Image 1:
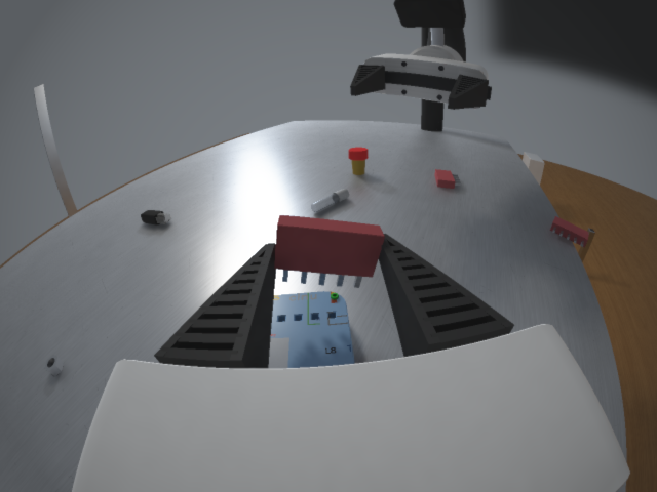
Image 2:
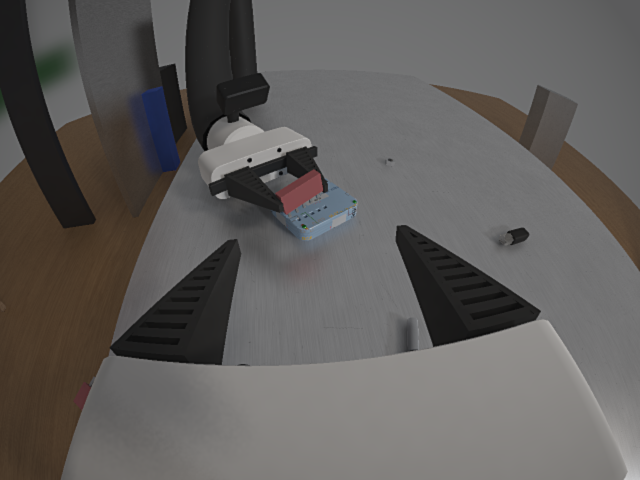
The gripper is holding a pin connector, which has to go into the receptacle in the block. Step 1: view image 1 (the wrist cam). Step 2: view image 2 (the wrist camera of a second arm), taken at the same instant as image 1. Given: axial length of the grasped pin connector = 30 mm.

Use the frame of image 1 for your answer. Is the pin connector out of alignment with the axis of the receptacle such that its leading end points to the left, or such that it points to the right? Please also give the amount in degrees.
Left, 12°
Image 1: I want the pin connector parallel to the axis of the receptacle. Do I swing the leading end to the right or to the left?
Right
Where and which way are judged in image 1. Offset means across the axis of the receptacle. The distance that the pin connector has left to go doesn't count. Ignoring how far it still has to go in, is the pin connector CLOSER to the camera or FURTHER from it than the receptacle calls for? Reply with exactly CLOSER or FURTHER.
FURTHER
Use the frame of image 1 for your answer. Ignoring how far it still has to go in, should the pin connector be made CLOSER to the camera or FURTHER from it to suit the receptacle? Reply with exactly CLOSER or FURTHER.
CLOSER
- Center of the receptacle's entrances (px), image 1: (298, 317)
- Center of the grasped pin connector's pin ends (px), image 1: (321, 283)
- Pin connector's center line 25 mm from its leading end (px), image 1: (329, 235)
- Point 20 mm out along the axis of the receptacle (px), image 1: (291, 286)
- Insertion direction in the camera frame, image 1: [0.07, 0.83, 0.55]
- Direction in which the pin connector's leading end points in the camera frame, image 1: [-0.15, 0.83, 0.53]
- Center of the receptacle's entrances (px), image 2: (312, 213)
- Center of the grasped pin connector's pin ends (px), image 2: (304, 207)
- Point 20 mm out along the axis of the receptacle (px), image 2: (312, 196)
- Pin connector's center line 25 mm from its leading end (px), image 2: (298, 186)
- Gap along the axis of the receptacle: 16.3 mm
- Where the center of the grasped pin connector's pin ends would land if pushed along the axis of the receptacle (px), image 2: (304, 220)
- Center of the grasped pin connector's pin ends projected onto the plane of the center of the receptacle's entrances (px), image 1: (324, 308)
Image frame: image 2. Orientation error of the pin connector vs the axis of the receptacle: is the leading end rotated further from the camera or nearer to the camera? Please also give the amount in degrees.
Further, 8°
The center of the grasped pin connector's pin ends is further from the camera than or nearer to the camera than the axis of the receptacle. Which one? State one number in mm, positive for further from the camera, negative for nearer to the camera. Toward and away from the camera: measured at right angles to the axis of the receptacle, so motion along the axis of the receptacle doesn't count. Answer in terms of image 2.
-11.1
